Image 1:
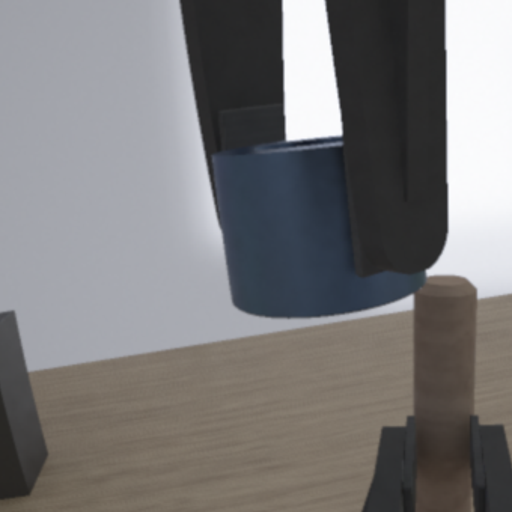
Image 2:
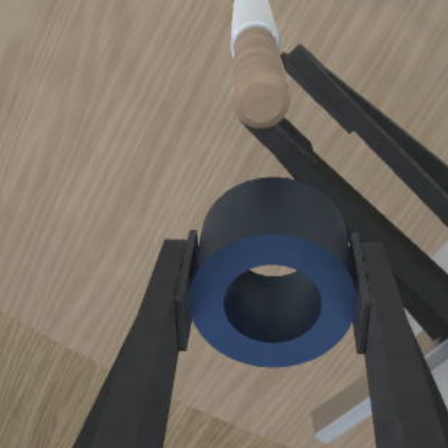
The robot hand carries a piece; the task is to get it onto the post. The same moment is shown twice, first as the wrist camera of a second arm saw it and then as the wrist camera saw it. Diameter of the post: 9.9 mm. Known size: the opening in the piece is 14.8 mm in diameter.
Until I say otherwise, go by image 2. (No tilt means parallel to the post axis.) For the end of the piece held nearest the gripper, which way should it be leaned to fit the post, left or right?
right
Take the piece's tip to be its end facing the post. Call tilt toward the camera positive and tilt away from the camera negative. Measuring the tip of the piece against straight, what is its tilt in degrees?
+4°
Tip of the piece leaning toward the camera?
Yes
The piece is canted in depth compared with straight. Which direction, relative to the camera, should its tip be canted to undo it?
Away from the camera
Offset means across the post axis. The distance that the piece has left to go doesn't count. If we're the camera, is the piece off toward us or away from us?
away from us
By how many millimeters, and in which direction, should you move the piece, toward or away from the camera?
24.2 mm toward the camera
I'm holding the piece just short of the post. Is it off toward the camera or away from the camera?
It's off away from the camera.
